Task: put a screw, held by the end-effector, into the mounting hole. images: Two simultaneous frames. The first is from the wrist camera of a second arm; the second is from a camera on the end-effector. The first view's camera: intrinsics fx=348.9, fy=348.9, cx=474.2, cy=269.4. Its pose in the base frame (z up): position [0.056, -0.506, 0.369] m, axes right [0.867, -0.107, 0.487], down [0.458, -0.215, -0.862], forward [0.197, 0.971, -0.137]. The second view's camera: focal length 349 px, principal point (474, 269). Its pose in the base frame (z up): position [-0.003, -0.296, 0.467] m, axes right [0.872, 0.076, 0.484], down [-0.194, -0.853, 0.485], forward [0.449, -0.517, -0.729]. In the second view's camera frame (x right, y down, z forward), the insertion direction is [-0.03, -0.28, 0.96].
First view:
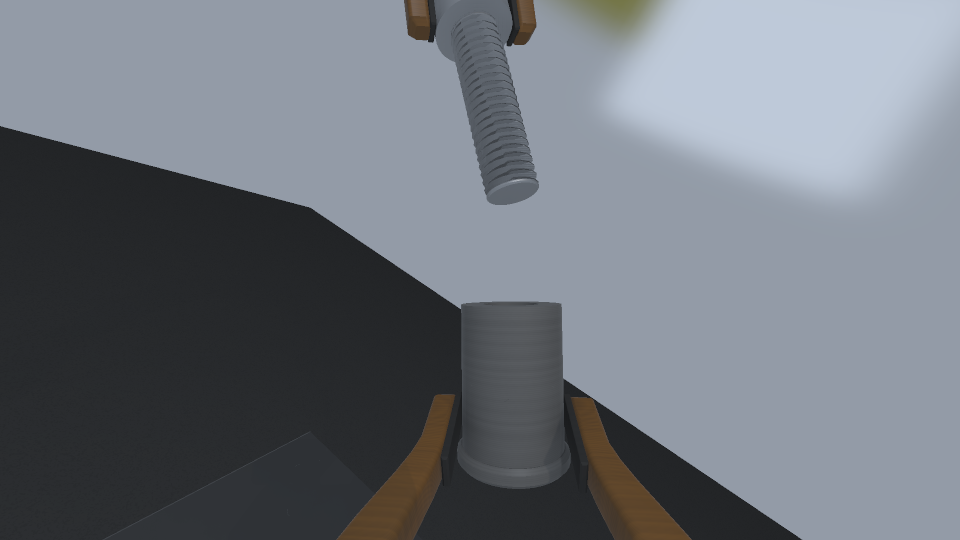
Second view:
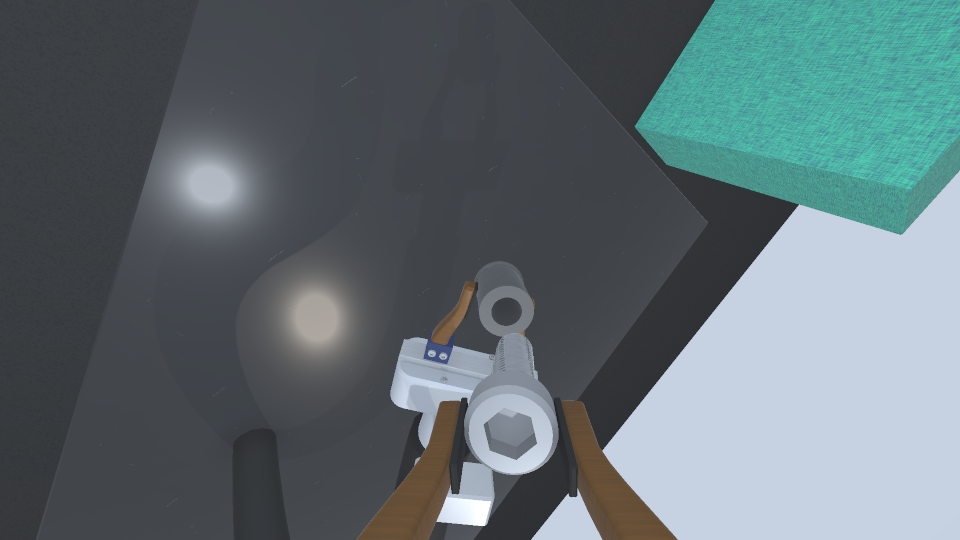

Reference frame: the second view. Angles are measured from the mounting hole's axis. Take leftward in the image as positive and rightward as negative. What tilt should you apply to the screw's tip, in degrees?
6°
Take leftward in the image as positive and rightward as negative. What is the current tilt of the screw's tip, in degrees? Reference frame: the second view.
-6°
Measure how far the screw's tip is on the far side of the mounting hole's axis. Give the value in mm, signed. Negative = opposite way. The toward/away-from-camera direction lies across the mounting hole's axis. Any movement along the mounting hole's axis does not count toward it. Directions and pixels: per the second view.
4.3
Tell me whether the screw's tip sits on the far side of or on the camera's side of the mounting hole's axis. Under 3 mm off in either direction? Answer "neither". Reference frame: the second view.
Far side
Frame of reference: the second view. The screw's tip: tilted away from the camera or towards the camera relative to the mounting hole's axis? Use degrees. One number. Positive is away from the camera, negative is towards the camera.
13
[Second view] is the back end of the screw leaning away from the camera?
no
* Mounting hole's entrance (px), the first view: (510, 303)
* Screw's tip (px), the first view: (513, 194)
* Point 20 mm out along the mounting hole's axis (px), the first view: (509, 236)
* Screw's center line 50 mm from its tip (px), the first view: (477, 48)
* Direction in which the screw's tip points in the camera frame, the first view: [0.20, 0.96, -0.19]
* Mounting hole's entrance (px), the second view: (506, 311)
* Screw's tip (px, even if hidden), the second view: (514, 349)
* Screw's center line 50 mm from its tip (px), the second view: (511, 402)
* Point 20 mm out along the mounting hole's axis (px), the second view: (511, 328)
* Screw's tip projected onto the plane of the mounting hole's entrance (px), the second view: (506, 319)
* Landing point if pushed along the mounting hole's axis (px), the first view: (514, 304)
